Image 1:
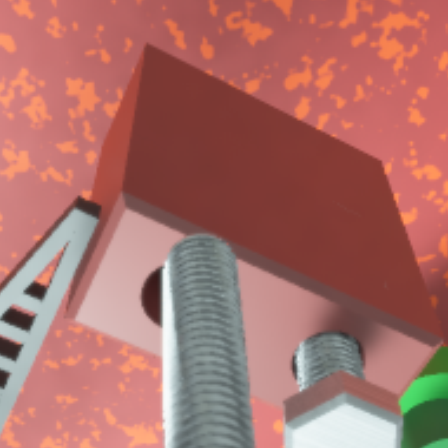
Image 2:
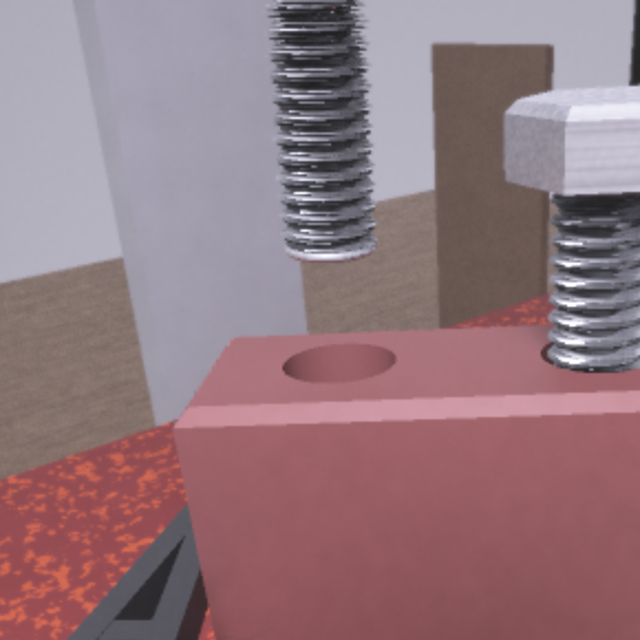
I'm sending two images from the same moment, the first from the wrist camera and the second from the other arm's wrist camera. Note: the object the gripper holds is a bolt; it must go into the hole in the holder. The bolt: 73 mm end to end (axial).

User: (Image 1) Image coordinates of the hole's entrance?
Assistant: (178, 297)
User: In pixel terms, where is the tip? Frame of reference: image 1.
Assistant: (200, 265)
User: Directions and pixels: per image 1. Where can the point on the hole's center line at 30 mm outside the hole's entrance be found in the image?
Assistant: (174, 390)
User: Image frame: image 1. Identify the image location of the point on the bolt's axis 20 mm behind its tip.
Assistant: (204, 332)
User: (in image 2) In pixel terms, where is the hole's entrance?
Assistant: (339, 362)
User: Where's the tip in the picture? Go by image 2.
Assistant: (330, 250)
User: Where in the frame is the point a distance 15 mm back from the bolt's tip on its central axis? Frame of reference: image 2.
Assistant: (322, 120)
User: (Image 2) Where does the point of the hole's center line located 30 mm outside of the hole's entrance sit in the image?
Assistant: (311, 83)
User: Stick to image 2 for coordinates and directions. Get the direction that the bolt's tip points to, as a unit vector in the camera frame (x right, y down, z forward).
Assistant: [0.00, 0.85, 0.52]
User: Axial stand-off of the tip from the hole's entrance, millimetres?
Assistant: 10.3 mm
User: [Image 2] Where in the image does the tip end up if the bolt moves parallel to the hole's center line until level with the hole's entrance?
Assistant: (338, 331)
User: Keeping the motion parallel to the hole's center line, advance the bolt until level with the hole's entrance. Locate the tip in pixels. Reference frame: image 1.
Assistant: (200, 237)
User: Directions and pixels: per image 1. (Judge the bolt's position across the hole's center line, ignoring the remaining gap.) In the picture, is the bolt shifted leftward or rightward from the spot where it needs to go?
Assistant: It's shifted rightward.
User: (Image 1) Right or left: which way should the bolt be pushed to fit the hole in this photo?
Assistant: It should be pushed to the left.
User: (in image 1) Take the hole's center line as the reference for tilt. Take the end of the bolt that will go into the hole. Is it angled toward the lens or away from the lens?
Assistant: Toward the lens
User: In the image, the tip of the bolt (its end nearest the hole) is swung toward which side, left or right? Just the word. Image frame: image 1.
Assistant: left
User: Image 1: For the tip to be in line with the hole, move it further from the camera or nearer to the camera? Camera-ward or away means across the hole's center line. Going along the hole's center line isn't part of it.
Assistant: further
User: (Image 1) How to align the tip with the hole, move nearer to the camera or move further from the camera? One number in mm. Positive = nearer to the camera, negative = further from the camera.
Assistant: -11.3
